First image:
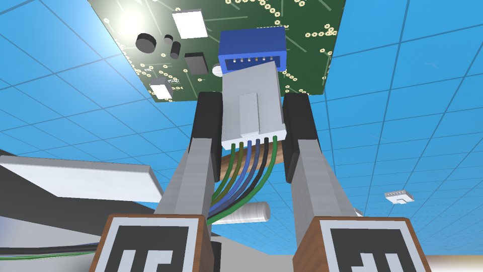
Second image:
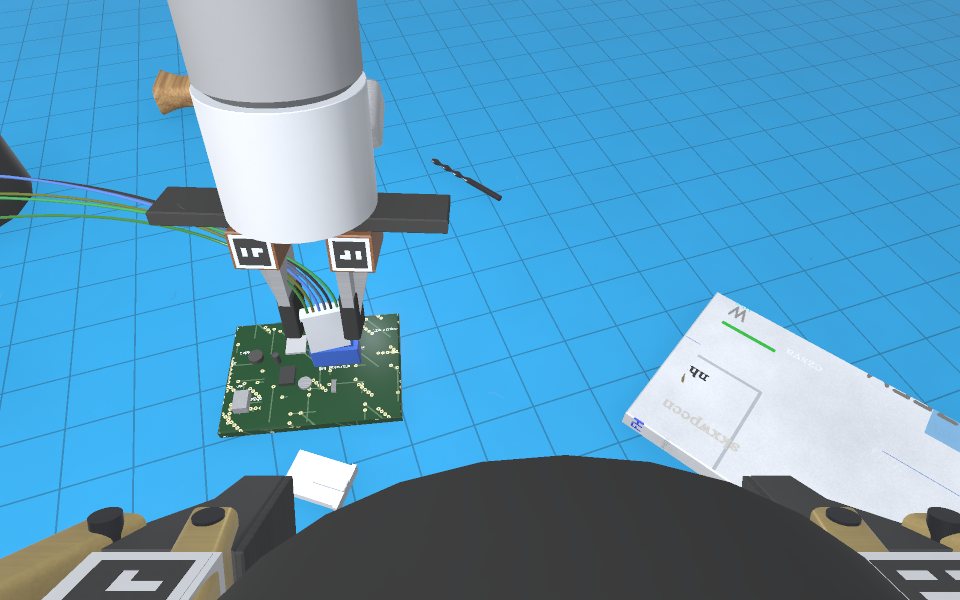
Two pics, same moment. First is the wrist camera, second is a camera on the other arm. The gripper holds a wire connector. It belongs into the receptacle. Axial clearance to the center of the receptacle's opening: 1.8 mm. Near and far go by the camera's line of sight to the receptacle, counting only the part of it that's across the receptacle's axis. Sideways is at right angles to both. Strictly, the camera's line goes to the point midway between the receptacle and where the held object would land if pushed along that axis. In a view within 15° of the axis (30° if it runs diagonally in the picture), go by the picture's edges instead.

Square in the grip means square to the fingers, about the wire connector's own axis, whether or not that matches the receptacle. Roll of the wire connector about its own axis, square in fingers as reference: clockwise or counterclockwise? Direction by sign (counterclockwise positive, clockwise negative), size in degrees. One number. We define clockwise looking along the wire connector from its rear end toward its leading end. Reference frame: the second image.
19
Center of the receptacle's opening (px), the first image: [252, 63]
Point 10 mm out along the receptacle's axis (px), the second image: [329, 330]
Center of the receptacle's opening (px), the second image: [333, 343]
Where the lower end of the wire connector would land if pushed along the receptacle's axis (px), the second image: [331, 347]

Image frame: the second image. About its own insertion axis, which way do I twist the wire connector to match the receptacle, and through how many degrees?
Clockwise, through 12 degrees.

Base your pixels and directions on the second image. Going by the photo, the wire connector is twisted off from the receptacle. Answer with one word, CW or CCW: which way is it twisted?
CCW
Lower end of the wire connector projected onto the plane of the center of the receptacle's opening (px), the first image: [249, 68]
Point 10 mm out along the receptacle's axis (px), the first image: [252, 86]
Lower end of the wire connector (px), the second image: [330, 345]
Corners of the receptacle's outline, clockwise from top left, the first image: [224, 59], [280, 55], [280, 67], [227, 70]
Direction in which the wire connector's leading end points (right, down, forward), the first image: [-0.03, -0.87, 0.50]
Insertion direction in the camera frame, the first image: [0.03, -0.87, 0.49]
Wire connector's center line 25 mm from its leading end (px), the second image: [322, 311]
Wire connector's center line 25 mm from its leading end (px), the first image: [253, 136]
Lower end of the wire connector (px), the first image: [249, 72]

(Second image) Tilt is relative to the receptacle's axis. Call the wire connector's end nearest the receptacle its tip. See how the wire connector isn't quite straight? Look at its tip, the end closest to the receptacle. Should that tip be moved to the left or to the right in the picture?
Right

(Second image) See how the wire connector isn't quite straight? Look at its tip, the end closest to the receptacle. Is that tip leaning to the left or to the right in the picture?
Left

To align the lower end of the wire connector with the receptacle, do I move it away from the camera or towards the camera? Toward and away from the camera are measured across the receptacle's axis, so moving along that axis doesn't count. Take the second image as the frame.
Away

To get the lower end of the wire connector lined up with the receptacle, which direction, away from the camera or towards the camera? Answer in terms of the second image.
Away

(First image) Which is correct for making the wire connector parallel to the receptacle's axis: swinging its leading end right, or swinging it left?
Right

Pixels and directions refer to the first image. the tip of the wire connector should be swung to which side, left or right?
right
